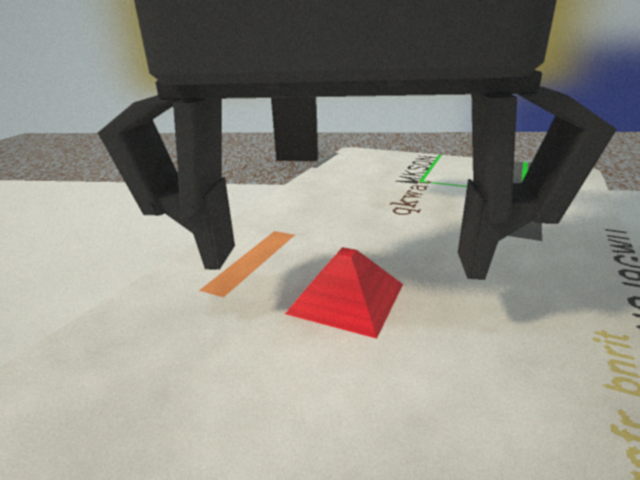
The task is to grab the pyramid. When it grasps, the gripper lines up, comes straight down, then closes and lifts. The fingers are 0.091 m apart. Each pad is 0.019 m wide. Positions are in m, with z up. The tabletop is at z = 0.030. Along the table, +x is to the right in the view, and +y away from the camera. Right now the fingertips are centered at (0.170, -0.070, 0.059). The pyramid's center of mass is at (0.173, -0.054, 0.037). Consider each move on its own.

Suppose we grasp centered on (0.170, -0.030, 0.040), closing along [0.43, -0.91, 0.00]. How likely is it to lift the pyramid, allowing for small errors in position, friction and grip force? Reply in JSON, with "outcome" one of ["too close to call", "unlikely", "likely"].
{"outcome": "unlikely"}

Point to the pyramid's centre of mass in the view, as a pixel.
(346, 285)

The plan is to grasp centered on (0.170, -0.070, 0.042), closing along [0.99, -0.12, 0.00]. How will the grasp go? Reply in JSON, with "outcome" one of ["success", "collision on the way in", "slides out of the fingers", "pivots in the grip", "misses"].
{"outcome": "slides out of the fingers"}
